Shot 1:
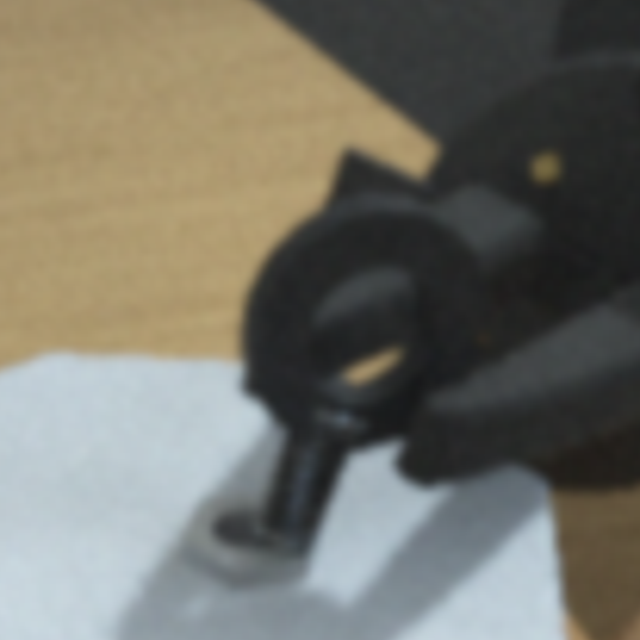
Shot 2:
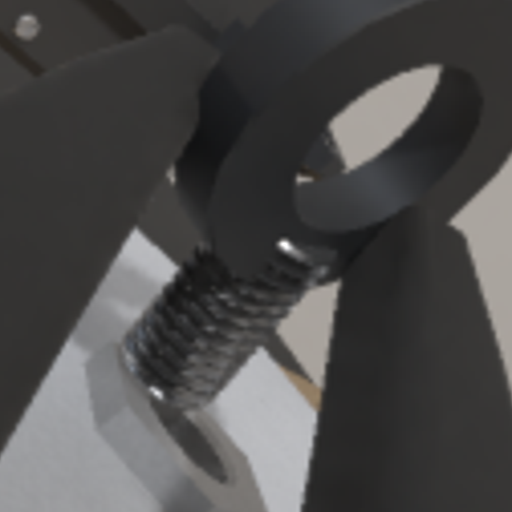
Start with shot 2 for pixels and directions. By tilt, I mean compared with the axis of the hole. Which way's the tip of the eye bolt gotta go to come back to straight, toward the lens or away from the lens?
Toward

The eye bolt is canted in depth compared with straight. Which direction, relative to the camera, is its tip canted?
Away from the camera

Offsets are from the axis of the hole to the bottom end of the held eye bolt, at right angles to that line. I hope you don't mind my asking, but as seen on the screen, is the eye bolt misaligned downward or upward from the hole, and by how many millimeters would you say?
Upward, 6 mm

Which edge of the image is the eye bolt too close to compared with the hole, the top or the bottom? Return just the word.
top

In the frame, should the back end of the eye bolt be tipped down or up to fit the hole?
down

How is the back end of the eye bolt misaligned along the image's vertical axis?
Tilted up

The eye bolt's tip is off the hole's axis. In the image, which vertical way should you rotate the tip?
Up
